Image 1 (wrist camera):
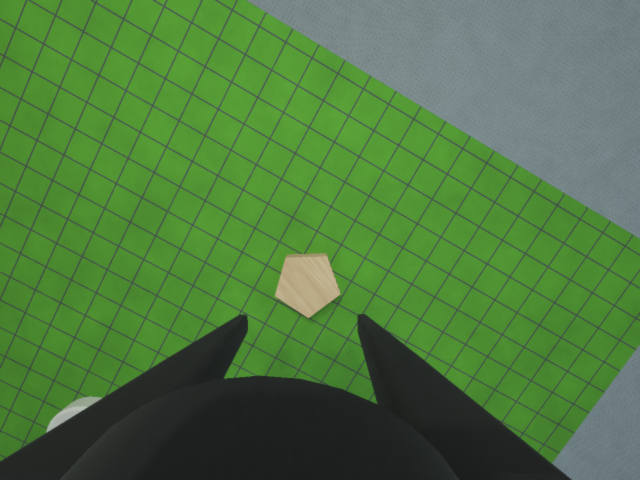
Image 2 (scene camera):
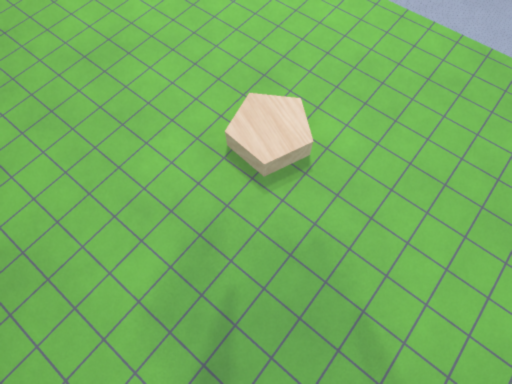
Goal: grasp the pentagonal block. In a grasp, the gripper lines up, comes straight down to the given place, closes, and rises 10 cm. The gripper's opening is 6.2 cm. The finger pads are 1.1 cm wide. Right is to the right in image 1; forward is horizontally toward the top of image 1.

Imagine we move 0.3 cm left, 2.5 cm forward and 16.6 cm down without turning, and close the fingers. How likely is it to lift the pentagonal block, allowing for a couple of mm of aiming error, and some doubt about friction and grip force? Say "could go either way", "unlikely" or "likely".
unlikely

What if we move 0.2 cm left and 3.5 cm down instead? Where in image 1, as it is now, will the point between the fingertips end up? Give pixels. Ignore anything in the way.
[302, 302]

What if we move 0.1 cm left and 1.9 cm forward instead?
[301, 290]

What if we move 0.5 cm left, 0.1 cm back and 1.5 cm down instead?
[296, 314]

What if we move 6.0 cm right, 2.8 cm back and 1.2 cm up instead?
[413, 381]
